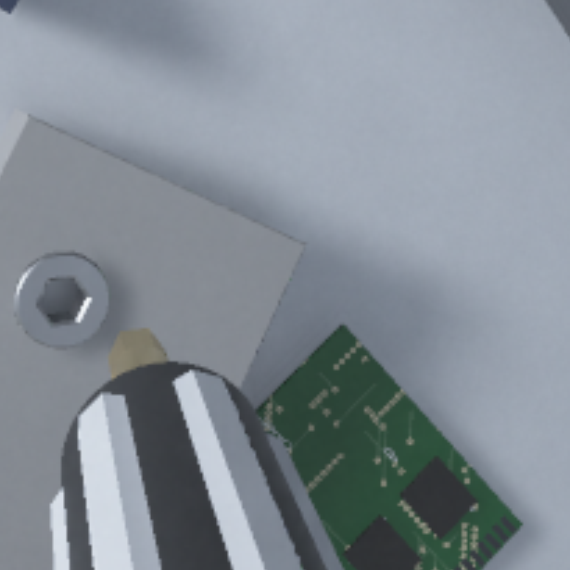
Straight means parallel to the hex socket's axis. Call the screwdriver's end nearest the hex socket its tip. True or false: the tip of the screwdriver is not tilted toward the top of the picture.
False
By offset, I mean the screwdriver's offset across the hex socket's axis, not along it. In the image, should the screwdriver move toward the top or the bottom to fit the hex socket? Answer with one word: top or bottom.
bottom
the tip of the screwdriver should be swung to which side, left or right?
left
